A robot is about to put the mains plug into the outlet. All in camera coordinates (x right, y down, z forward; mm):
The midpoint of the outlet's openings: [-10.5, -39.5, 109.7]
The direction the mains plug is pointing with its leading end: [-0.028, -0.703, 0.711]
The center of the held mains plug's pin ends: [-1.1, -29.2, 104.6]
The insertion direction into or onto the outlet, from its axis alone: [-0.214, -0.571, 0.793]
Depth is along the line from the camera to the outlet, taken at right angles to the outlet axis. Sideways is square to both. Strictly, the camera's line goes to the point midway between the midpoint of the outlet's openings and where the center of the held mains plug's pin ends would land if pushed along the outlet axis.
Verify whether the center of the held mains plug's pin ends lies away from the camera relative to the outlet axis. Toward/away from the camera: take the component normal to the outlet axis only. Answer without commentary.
Yes
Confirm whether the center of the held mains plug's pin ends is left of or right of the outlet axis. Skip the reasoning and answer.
Right
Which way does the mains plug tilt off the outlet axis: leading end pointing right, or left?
Right
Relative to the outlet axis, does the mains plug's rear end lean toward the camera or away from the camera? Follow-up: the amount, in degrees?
Away, 3°
